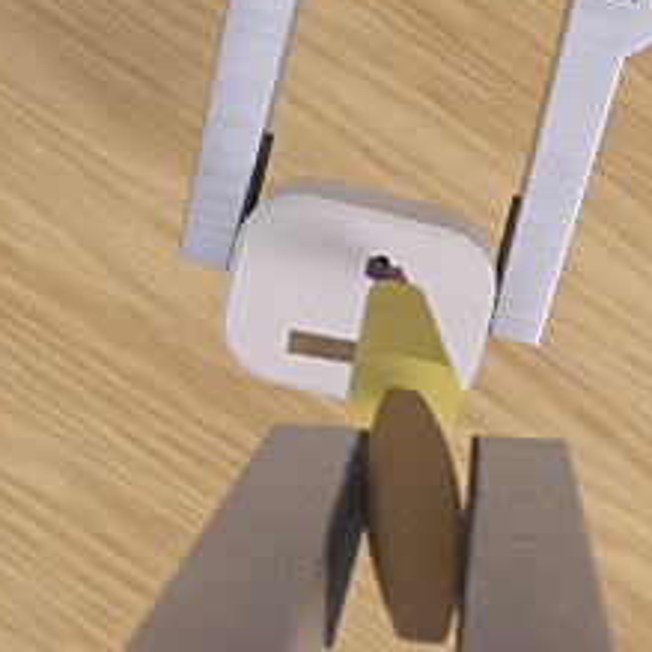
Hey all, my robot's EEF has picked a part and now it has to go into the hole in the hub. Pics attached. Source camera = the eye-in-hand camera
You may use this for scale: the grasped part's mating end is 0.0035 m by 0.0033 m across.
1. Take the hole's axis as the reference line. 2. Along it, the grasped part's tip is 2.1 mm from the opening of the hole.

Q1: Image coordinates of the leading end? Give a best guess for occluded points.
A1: [394, 277]
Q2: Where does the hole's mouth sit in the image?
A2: [378, 269]
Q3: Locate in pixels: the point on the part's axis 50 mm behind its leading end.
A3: [404, 409]
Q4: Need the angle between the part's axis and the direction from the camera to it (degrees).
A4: 14.6°
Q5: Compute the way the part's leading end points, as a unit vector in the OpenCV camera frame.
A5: [-0.12, -0.20, 0.97]
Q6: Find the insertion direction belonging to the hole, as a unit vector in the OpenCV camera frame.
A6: [-0.04, -0.18, 0.98]
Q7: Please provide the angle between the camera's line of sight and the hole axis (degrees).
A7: 13.9°
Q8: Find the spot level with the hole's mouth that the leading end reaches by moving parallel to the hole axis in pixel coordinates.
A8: [395, 273]
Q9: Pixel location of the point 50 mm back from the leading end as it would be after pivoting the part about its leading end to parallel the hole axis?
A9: [364, 401]
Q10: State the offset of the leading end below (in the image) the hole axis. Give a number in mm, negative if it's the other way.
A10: 0.6
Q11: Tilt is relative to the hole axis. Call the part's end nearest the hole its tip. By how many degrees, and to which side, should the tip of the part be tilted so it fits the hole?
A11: 4.4° to the right
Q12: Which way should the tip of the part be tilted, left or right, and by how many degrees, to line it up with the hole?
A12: Right, 4.4 degrees
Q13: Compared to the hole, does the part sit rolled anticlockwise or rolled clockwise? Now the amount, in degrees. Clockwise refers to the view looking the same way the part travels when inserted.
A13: Hard to tell from this view: probably between 23.0° clockwise and 5.0° anticlockwise. A closer look or another angle would help.
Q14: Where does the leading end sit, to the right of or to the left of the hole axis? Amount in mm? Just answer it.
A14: Right, 2.1 mm
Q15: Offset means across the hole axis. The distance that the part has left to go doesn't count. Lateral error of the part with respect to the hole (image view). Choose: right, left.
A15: Right
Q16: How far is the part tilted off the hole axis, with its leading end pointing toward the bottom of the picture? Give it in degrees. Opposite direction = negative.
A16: -1.0
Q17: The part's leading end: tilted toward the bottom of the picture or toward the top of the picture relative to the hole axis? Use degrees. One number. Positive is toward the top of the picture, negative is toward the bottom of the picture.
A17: 1.0
